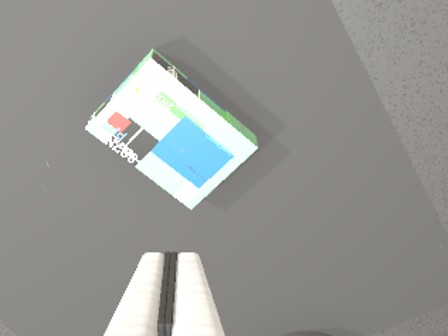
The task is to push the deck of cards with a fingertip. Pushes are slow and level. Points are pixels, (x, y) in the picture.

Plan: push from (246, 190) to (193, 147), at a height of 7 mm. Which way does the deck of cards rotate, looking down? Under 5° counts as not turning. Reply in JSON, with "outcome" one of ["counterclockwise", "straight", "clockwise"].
{"outcome": "straight"}
